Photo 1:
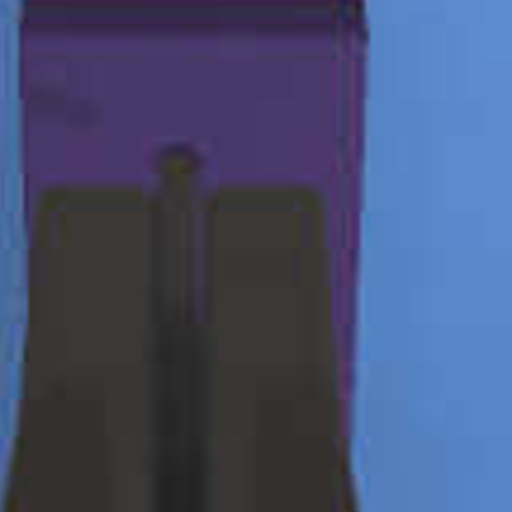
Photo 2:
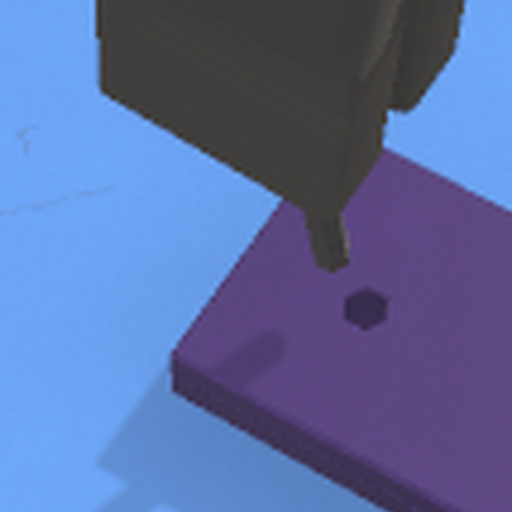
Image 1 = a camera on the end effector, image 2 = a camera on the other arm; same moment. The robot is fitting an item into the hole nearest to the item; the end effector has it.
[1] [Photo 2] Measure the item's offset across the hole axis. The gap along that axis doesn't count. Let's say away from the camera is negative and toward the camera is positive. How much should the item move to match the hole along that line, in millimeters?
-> +2 mm
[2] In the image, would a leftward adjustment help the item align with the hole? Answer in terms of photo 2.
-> No
